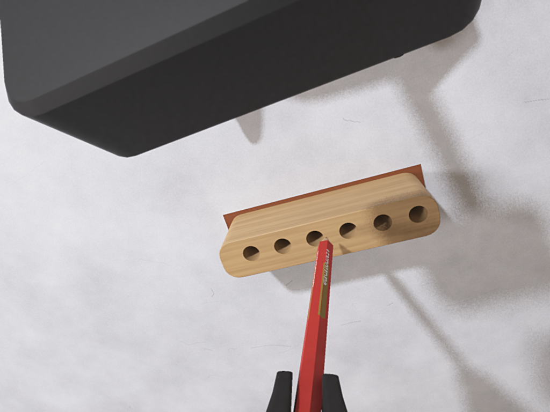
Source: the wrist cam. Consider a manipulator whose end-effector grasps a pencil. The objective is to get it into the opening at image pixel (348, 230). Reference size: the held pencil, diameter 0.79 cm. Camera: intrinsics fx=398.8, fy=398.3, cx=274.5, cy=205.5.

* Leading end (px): (326, 237)
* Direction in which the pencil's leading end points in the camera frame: [0.17, -0.37, 0.91]
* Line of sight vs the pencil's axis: 26°
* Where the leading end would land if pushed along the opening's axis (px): (325, 228)
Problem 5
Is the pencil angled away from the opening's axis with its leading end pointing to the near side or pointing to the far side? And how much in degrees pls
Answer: 1° to the far side
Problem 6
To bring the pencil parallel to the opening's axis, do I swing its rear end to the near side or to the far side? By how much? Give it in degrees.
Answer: 1° to the far side
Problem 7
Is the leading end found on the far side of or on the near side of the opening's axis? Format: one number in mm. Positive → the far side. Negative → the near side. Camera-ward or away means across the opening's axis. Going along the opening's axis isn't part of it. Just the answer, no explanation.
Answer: -3.0
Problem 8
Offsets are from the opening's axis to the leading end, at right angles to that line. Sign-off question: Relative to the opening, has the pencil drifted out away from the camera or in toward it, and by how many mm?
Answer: In toward the camera, 3.0 mm
